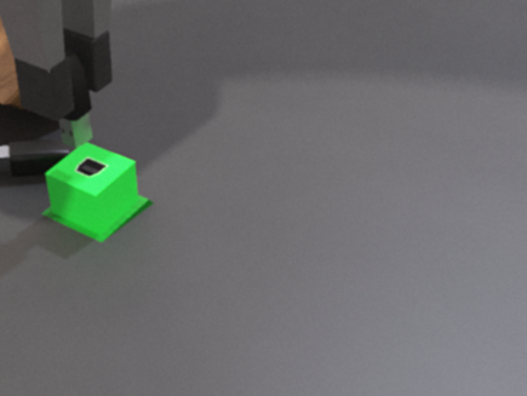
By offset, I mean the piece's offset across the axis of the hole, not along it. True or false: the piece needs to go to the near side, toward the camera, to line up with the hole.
True

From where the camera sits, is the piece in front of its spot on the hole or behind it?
behind

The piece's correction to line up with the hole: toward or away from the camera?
Toward

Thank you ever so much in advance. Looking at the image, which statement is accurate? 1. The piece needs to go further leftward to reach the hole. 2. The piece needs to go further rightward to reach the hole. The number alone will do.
2

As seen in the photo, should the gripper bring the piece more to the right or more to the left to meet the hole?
It should bring it more to the right.

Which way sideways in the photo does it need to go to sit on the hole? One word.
right
